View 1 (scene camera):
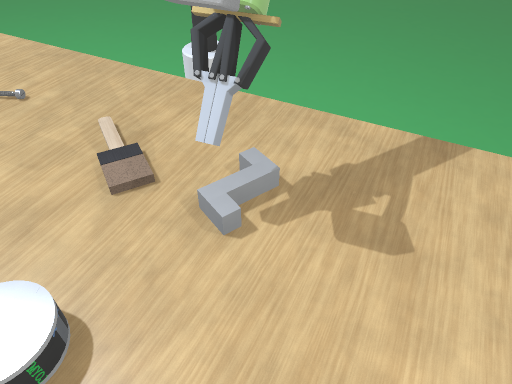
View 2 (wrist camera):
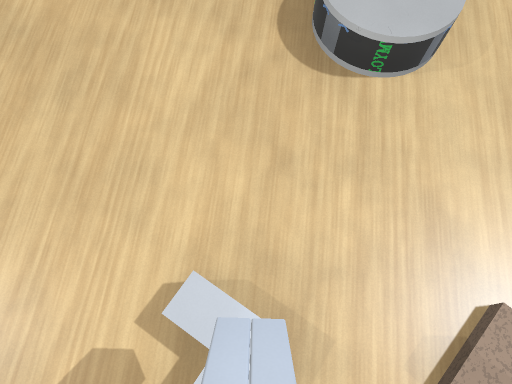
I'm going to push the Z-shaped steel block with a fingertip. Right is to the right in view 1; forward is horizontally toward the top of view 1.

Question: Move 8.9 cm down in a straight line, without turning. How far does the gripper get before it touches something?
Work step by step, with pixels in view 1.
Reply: Path of the gripper's tip: (207, 143) to (214, 210)
Height above the table: 8.8 cm to -0.2 cm
After 5.6 cm, a finger hits the Z-shaped steel block at (214, 187).
Answer: About 5.6 cm
